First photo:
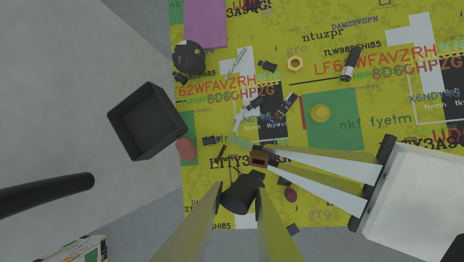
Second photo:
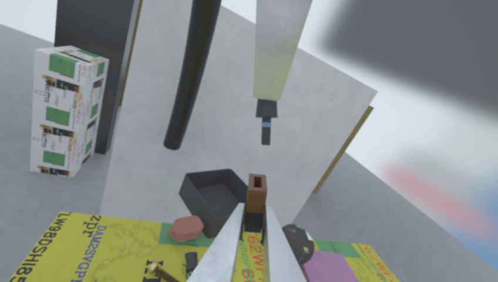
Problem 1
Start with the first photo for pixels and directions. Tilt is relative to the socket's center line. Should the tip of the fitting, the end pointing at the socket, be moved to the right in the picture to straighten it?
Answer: No
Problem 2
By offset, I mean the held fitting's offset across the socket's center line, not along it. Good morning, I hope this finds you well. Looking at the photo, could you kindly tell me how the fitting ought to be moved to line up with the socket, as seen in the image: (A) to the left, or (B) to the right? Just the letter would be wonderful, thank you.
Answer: A
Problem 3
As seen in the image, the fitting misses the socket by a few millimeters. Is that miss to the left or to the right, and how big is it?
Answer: To the right, 2 mm
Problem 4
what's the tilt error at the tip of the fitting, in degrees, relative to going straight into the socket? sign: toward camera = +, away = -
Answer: +4°
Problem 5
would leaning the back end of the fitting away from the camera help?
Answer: no
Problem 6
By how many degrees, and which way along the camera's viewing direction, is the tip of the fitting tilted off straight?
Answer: 4° toward the camera
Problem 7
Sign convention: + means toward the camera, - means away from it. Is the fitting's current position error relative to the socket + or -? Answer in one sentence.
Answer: The error is +.
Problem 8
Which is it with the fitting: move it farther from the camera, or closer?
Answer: Move it farther from the camera, 1 mm.
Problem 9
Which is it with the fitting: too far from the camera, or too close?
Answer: Too close to the camera, 1 mm.
